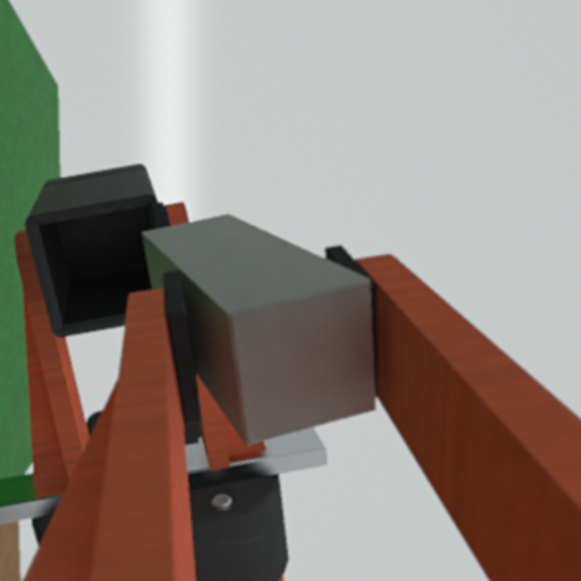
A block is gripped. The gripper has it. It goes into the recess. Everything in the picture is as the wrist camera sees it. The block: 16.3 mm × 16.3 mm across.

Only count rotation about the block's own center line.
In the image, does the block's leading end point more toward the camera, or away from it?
away
